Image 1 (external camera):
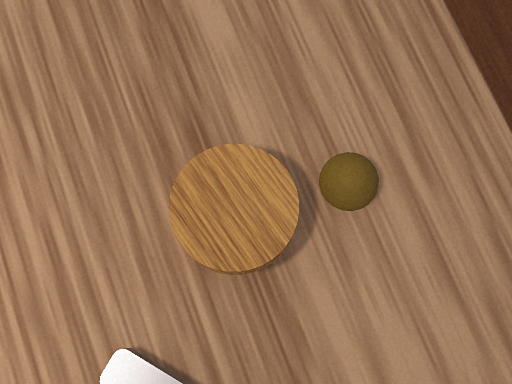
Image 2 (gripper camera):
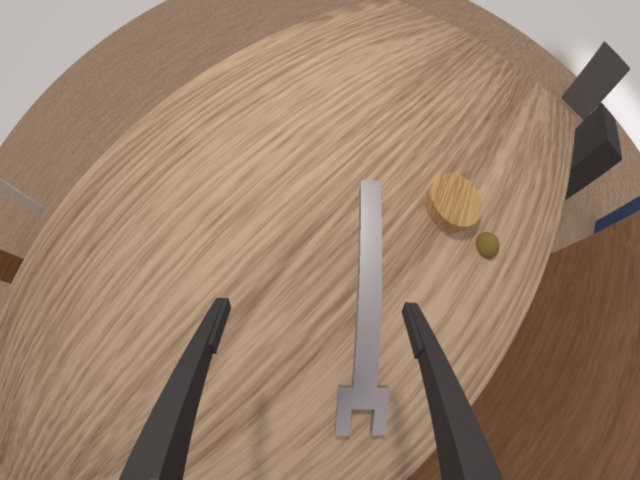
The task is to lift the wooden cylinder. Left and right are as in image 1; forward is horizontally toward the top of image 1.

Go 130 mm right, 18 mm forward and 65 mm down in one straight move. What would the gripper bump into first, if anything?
Nothing
